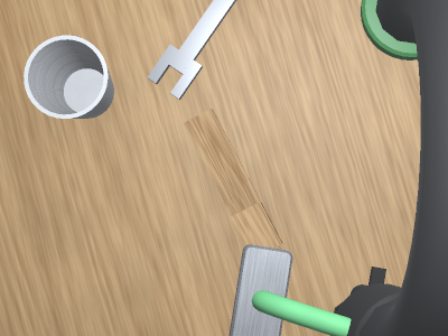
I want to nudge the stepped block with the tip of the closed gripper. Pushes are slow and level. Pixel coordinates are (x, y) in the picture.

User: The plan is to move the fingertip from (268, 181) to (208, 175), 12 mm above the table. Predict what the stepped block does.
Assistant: It slides, and turns counterclockwise by about 30° (seen from above).
